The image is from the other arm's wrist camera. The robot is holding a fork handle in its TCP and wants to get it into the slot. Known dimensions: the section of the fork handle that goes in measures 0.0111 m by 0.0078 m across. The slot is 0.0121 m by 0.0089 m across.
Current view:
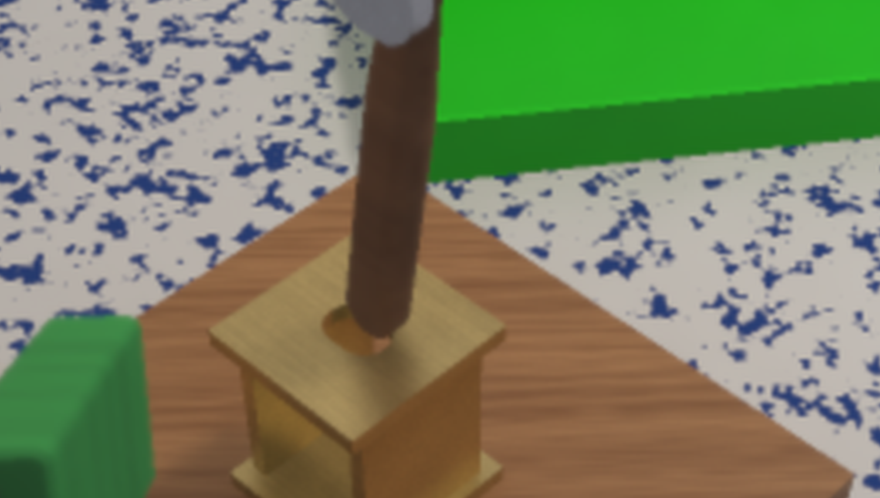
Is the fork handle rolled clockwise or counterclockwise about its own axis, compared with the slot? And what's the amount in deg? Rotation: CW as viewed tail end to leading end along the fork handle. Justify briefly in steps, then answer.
Across its leading end, its midline runs from [360, 313] to [390, 336]
Matched to the slot, that would run from [360, 313] to [390, 336]
So it's rolled about 0°
Final answer: 0°
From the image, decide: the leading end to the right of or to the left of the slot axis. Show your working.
Leading end at [375, 324], slot at [357, 329]
Gap along the axis ≈ 0.8 mm
Pushed straight in, it lands at [375, 328]
Its miss has a component of 18.5 px right
Scale that way ≈ 6.4 px/mm
Offset = 18.5 / 6.4 = 2.9 mm
Final answer: right
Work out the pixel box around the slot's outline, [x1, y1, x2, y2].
[321, 304, 392, 355]
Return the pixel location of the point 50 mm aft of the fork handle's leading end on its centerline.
[405, 62]
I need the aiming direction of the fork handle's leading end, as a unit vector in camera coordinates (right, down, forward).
[-0.14, 0.70, 0.70]
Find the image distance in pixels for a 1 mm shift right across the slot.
6.4
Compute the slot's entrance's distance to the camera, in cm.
27.5 cm
